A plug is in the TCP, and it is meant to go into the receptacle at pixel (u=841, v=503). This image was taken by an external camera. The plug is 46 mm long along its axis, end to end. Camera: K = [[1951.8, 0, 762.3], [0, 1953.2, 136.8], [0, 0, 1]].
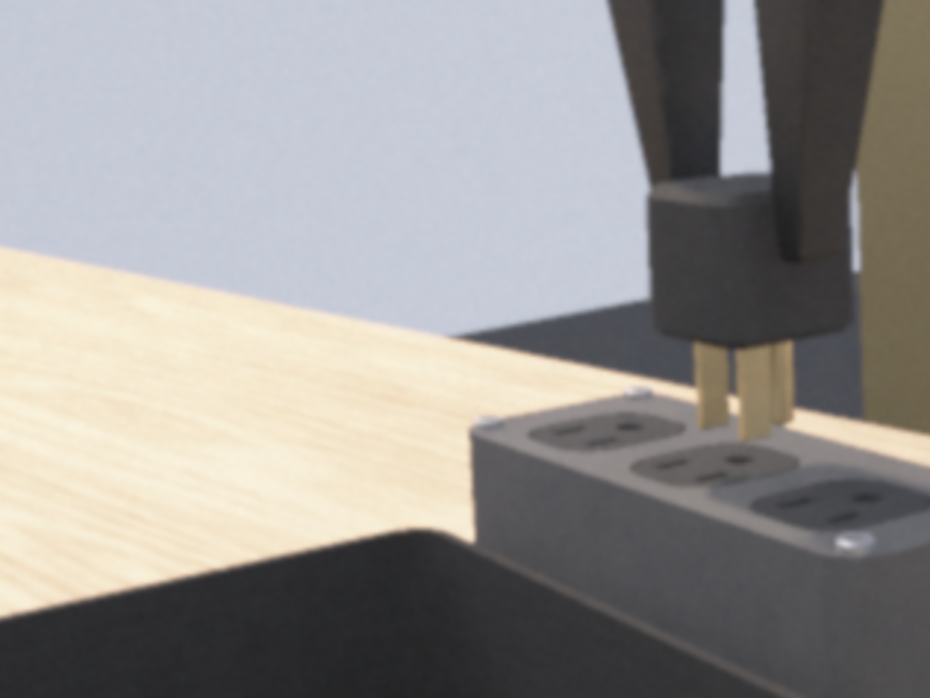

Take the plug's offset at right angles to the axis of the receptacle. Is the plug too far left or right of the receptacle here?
left

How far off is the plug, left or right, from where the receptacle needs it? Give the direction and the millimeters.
14.9 mm left

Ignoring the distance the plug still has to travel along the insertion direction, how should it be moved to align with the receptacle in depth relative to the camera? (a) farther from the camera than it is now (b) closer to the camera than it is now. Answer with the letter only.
b
